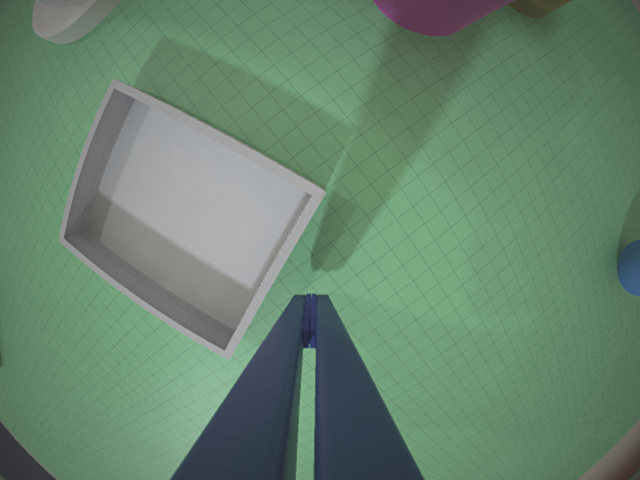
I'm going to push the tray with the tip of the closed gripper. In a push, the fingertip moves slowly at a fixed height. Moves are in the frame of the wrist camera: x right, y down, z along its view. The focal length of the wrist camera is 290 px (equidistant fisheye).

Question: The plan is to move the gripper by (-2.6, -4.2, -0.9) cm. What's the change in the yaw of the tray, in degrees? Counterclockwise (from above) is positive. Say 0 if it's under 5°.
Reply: 18

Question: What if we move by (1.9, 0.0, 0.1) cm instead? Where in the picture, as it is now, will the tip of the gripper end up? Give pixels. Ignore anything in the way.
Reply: (352, 300)

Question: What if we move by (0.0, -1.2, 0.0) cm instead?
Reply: (310, 276)

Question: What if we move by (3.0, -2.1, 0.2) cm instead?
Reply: (375, 254)

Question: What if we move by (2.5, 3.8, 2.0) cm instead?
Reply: (357, 358)

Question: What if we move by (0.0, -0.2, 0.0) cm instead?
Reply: (311, 297)

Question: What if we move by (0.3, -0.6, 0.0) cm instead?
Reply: (317, 287)
